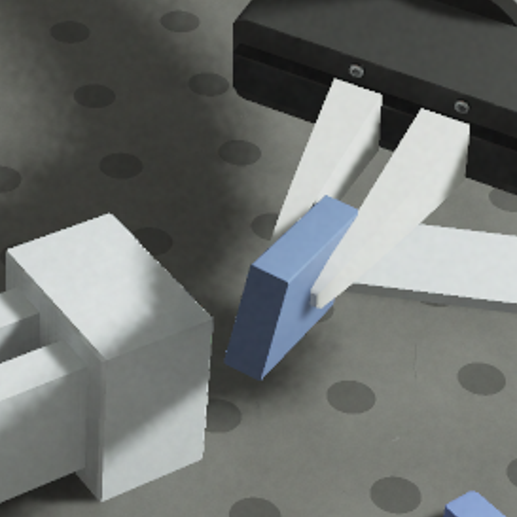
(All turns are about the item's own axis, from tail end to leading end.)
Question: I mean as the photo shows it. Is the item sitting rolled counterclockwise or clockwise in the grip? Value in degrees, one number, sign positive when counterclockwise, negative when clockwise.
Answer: -5
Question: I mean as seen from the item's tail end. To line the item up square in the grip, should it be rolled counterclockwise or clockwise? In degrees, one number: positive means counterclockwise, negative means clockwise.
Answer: -5
